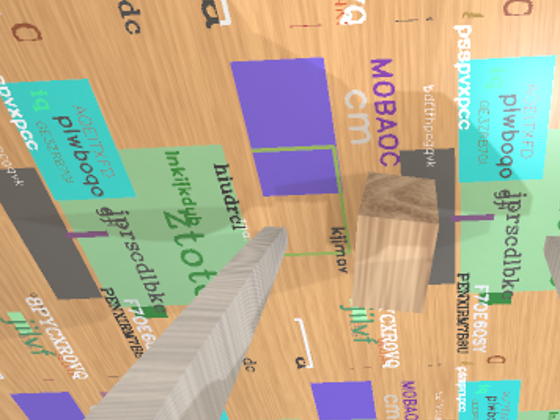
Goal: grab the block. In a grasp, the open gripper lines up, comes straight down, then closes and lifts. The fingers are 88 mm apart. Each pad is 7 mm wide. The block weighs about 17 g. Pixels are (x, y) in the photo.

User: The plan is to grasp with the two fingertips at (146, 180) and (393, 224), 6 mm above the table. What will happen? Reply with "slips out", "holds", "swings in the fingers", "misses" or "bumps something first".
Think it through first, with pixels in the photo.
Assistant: Way in: a finger hits the block at (406, 260).
Answer: bumps something first
